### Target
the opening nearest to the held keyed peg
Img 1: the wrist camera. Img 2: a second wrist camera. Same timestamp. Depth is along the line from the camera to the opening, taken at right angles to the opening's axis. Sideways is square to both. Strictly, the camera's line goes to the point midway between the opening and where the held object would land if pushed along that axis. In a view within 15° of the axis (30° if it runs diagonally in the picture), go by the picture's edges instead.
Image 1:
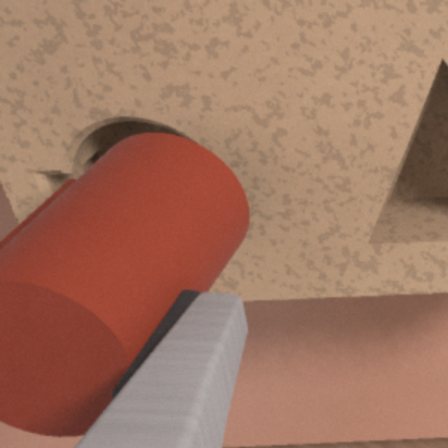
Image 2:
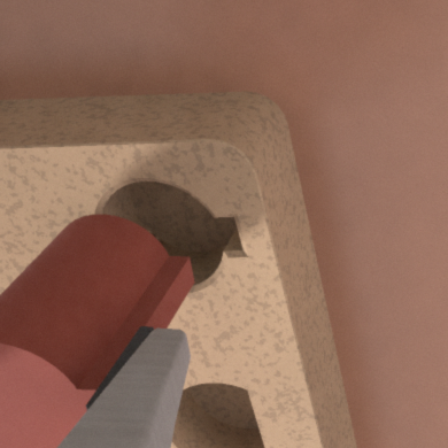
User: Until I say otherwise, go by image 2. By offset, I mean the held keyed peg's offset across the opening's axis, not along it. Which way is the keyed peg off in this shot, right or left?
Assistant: It's off to the left.

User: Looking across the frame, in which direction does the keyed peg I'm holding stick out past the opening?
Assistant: To the left.

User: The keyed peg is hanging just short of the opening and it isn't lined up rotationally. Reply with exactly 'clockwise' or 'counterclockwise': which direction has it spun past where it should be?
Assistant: clockwise

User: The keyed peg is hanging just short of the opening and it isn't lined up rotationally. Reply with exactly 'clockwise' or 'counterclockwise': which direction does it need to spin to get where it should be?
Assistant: counterclockwise

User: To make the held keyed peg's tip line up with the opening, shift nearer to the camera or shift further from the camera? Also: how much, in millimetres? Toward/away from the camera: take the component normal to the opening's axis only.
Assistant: 6 mm nearer

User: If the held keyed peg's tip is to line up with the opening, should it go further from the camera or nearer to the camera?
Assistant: Nearer
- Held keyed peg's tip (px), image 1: [174, 201]
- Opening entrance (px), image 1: [149, 195]
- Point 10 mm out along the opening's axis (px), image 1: [122, 225]
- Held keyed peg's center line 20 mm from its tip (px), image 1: [116, 268]
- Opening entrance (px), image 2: [161, 239]
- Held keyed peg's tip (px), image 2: [116, 265]
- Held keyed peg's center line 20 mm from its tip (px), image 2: [72, 322]
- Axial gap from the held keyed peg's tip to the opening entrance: 7 mm
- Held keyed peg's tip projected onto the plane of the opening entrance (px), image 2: [129, 249]
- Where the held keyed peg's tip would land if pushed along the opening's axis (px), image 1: [191, 182]
